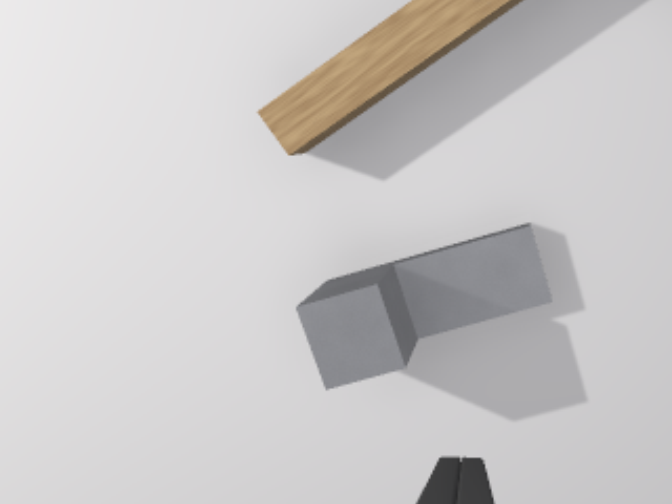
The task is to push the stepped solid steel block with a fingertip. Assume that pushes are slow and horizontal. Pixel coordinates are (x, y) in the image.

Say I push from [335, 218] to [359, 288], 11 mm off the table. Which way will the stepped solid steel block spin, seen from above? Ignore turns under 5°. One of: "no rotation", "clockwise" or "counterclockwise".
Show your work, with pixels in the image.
In the image, it goes mostly down.
The center of mass is at [395, 309]. Projected to the push's height, it's at [397, 305].
The push's line passes left of the center of mass.
Pushing down, left of the center of mass, turns it counterclockwise.
Answer: counterclockwise
